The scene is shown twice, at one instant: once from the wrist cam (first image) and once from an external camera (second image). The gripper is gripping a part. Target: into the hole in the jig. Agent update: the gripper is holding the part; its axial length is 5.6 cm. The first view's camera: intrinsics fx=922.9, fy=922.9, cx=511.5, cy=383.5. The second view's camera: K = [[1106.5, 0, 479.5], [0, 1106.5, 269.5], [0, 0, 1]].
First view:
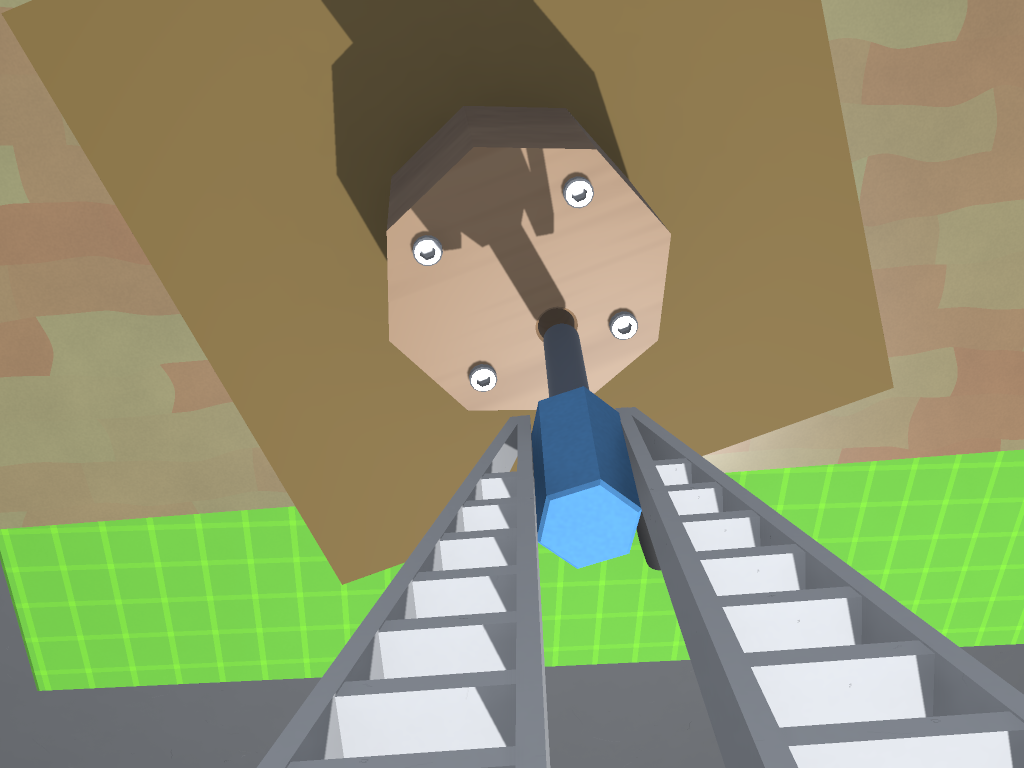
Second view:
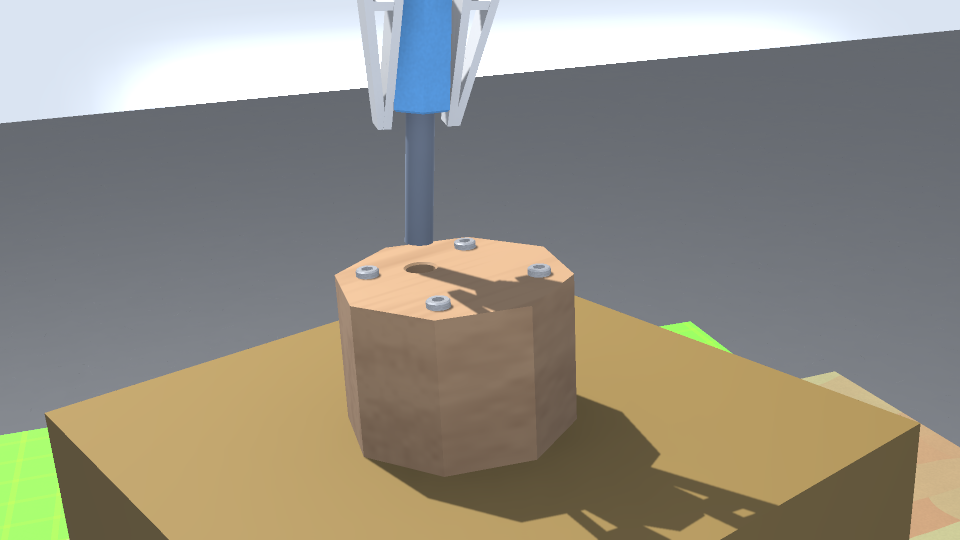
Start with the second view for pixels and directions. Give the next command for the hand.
Tilt the part's rear end 4° left, pivoting on its tip. Then slide it straight in.
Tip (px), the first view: (561, 340)
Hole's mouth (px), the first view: (556, 326)
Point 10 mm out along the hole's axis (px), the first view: (564, 349)
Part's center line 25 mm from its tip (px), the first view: (571, 407)
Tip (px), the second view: (418, 241)
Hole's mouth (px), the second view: (420, 267)
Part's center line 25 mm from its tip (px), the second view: (420, 133)
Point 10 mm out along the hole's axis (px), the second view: (417, 226)
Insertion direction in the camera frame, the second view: [0.05, 0.94, 0.34]
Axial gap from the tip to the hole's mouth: 6.3 mm
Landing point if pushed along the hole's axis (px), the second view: (420, 267)
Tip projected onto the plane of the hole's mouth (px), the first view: (556, 326)
